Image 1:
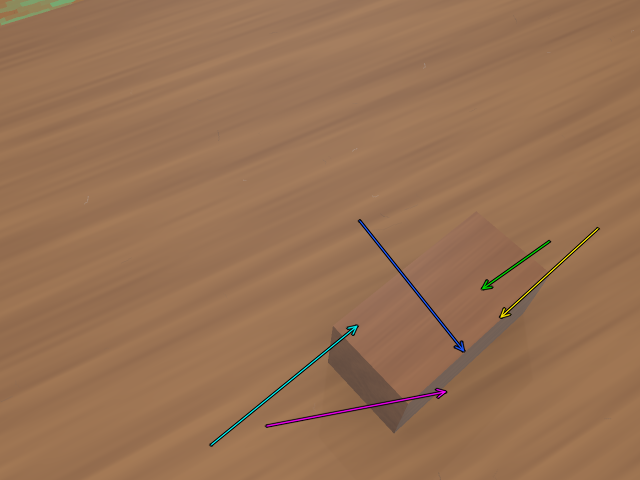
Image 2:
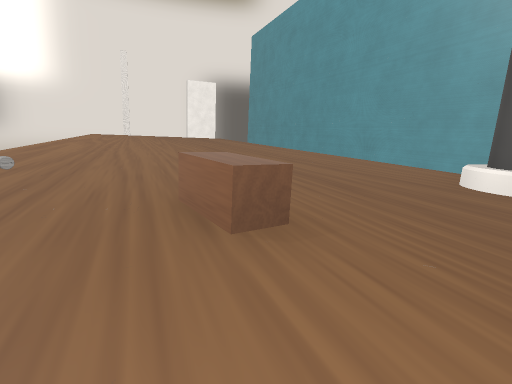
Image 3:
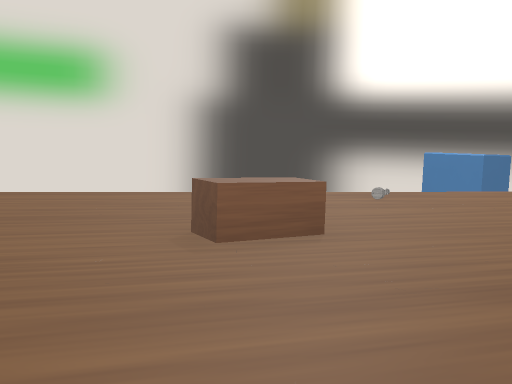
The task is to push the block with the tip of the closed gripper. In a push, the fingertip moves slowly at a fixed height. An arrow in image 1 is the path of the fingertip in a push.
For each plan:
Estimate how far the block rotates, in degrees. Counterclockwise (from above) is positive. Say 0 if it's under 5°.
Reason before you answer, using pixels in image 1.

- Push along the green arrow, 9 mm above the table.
Center of mass: (436, 319)
Path: (549, 241) to (482, 288)
Looking along the push, its line passes 1 mm right of the center of mass.
That leaves almost no lever to turn it.
Answer: 0
